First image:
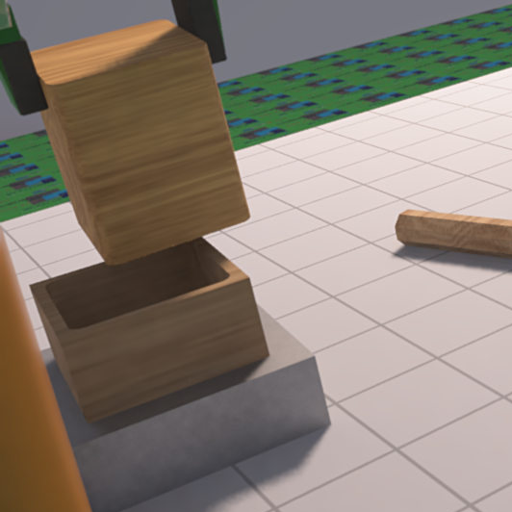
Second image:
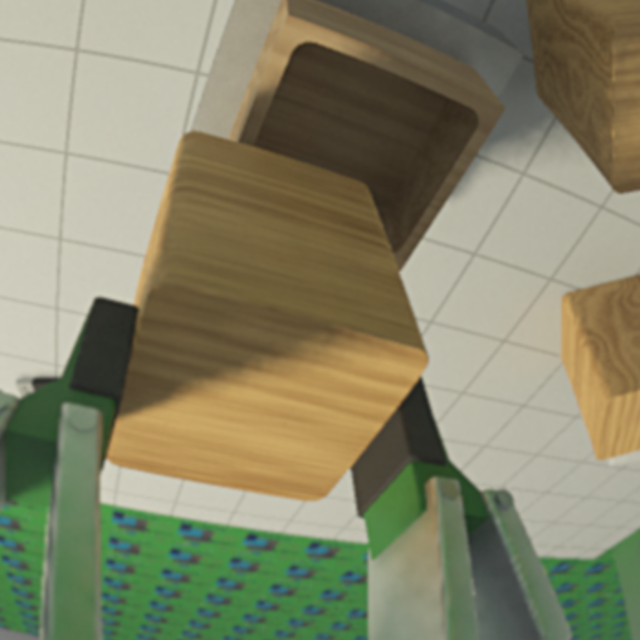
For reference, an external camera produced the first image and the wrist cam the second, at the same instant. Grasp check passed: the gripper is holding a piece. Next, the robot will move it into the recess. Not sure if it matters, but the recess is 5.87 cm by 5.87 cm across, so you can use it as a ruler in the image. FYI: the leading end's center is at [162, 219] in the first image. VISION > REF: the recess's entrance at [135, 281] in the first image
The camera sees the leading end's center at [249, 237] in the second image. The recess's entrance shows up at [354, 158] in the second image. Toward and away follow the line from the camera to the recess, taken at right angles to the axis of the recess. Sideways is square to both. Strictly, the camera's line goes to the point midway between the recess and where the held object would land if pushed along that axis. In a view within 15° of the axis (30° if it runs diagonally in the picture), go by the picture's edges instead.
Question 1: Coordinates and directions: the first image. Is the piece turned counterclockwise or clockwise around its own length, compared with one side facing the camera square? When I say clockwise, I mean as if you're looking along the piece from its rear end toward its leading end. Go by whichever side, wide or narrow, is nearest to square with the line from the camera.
Counterclockwise
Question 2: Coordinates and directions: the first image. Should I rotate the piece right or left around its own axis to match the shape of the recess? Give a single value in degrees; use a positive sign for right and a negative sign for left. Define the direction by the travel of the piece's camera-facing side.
0
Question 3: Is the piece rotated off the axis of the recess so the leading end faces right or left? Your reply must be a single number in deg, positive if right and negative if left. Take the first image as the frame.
+1
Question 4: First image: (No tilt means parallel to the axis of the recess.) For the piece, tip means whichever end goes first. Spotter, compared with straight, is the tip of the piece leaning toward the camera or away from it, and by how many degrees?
Away from the camera, 5°
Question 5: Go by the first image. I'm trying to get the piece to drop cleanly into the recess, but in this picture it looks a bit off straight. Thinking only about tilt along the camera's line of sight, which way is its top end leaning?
Toward the camera
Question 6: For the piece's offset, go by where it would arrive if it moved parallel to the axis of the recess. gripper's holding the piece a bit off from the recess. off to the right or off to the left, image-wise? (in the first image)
to the right
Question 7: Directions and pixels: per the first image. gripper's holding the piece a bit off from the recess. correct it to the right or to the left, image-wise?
to the left
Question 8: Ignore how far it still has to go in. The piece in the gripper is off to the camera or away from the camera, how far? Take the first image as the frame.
Away from the camera, 35 mm.
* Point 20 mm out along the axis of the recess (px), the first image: [120, 232]
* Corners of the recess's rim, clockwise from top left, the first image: [42, 284], [189, 238], [233, 277], [70, 332]
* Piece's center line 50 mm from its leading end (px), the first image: [127, 103]
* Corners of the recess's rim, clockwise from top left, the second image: [298, 35], [485, 114], [395, 258], [229, 204]
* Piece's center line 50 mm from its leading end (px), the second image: [252, 348]
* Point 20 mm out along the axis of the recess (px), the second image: [362, 193]
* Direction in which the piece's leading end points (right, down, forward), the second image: [0.00, -0.68, 0.73]
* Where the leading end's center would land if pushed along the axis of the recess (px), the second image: [250, 218]
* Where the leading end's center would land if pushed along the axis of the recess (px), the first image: [169, 242]
